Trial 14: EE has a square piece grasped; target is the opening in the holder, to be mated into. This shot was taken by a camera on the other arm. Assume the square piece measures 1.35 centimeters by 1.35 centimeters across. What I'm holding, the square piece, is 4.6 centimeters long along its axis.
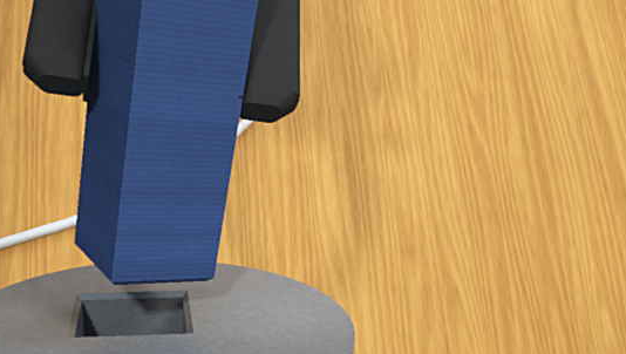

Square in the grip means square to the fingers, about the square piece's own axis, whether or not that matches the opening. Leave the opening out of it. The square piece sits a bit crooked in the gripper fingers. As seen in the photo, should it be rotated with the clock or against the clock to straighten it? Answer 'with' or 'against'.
with
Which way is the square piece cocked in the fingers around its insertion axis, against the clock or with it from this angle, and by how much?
Against the clock, 23°
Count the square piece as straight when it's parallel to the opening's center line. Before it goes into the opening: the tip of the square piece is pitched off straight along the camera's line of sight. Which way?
Away from the lens
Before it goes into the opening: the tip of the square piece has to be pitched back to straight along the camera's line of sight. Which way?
Toward the lens
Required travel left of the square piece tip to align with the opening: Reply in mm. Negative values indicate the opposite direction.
+1.6
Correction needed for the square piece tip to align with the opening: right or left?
Left
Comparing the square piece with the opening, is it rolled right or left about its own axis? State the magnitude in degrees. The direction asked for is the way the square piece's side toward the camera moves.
Right, 23°
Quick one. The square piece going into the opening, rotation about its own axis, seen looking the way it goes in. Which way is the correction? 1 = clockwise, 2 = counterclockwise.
1
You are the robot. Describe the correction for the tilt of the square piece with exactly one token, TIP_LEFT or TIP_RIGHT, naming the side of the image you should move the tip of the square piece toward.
TIP_RIGHT
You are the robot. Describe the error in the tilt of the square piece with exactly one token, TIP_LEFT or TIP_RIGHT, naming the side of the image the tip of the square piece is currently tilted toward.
TIP_LEFT
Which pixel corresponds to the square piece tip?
[142, 264]
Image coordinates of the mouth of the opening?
[131, 312]
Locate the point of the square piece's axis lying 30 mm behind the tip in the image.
[172, 17]
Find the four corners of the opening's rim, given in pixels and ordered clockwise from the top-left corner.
[81, 295], [182, 292], [187, 331], [73, 335]
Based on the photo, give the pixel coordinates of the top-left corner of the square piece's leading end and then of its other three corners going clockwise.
[80, 249], [166, 247], [206, 281], [114, 285]
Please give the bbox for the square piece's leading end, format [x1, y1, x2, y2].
[80, 247, 206, 285]
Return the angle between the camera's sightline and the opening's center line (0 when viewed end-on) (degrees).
68°
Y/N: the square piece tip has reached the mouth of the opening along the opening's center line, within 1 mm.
No
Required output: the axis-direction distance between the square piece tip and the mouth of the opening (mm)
6.3 mm
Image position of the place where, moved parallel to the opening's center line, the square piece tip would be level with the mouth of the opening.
[143, 311]
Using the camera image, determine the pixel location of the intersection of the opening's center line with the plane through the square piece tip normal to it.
[129, 265]
